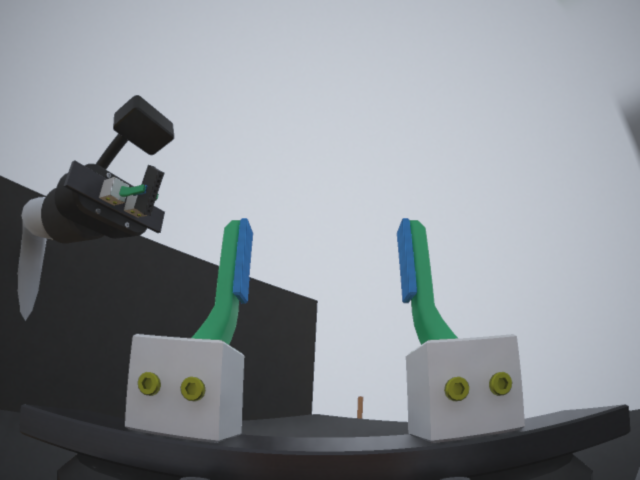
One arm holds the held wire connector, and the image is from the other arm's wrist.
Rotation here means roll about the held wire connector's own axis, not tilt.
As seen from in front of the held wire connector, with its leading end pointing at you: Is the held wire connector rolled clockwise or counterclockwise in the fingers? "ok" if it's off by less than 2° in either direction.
Counterclockwise
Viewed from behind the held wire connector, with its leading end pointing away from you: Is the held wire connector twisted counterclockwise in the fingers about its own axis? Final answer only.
No
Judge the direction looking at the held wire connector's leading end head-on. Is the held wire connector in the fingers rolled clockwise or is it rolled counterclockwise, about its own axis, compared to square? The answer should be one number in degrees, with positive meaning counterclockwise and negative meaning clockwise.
14
